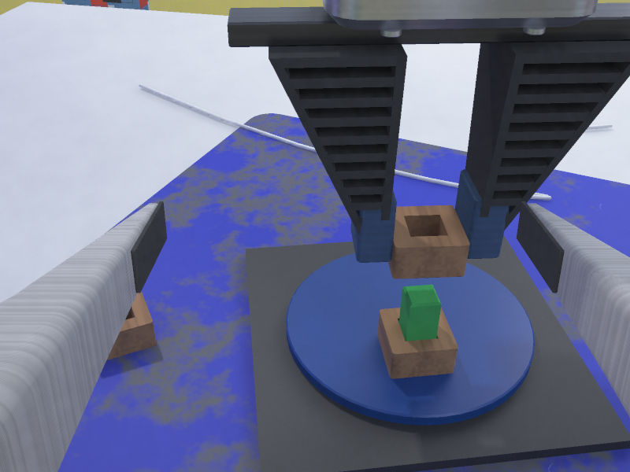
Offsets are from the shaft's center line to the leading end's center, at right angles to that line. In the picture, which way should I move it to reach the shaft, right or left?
right
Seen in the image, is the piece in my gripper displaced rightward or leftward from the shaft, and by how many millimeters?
Leftward, 2 mm
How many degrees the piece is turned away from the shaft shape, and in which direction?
4° clockwise
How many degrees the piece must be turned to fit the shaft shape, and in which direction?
4° counterclockwise
